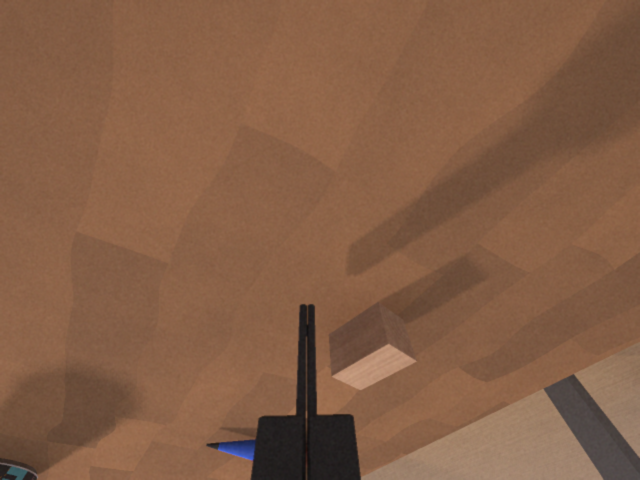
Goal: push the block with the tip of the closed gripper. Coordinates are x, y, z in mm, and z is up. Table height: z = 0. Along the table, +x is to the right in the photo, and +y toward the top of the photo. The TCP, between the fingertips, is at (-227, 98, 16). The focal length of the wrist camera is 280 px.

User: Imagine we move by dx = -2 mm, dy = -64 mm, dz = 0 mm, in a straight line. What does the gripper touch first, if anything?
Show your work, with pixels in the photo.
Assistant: Path of the gripper's tip: (307, 316) to (307, 386)
Height above the table: 16 mm to 16 mm
Nothing is in the way.
Answer: Nothing
